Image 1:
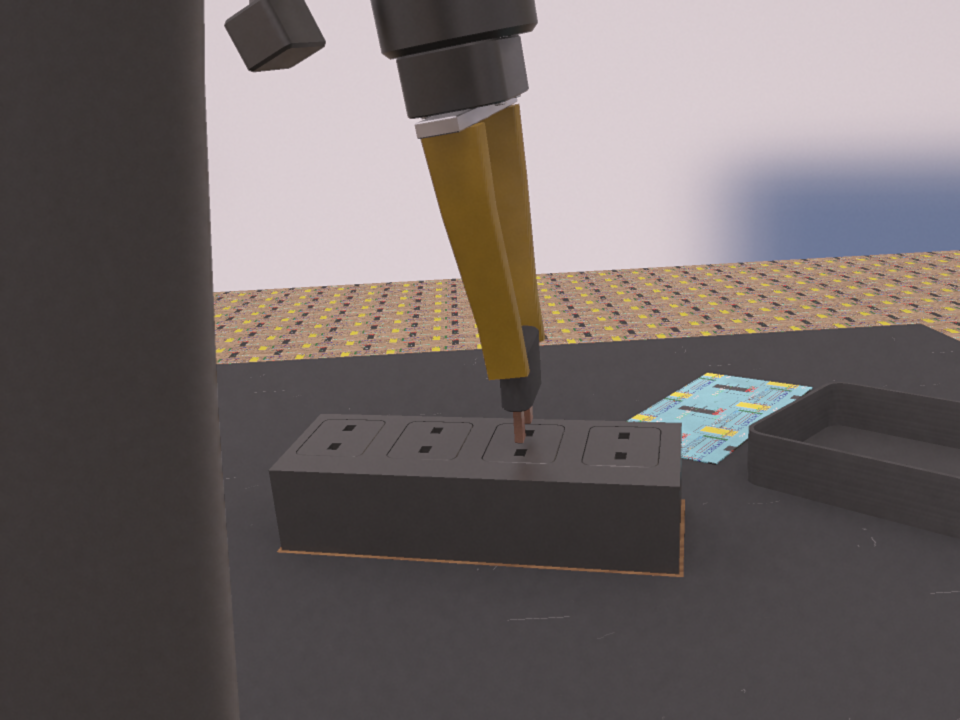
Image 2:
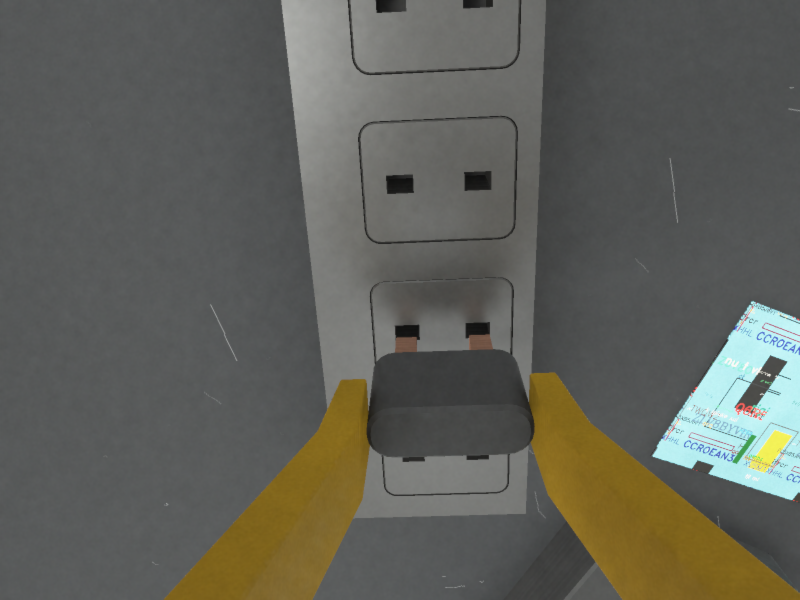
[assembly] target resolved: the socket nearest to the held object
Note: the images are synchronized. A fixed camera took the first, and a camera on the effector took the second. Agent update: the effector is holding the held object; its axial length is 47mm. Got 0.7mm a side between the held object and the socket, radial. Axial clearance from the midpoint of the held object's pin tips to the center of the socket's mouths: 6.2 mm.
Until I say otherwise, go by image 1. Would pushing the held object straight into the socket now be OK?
Yes. It's lined up and straight, so push it straight in.
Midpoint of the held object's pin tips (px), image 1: (524, 431)
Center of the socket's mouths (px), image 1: (524, 442)
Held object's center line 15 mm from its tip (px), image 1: (522, 402)
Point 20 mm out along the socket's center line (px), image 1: (522, 404)
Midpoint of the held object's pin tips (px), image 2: (442, 341)
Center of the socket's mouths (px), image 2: (442, 331)
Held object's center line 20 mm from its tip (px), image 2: (445, 375)
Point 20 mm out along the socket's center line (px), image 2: (445, 363)
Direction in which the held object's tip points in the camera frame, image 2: [0.02, -0.41, 0.91]
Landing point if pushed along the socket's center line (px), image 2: (441, 332)
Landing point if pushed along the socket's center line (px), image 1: (524, 442)
